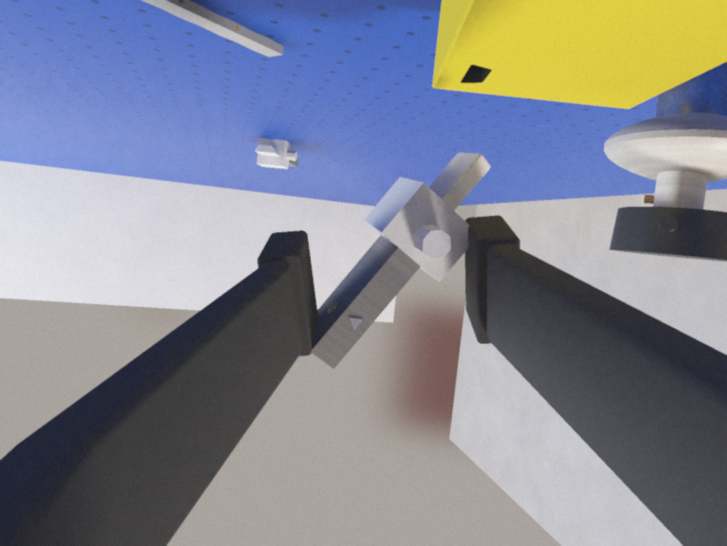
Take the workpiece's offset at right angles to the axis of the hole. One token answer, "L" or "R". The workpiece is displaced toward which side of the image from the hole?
R
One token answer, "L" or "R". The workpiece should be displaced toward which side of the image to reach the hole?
L
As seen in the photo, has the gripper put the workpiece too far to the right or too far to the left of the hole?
It has put it too far to the right.
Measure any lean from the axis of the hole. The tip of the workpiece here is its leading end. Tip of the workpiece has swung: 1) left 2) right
2
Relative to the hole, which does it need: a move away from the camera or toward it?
toward
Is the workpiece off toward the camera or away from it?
away
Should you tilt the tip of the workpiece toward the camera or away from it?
toward
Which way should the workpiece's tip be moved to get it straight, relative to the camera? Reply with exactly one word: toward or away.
toward
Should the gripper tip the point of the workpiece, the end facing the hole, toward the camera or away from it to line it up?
Toward the camera
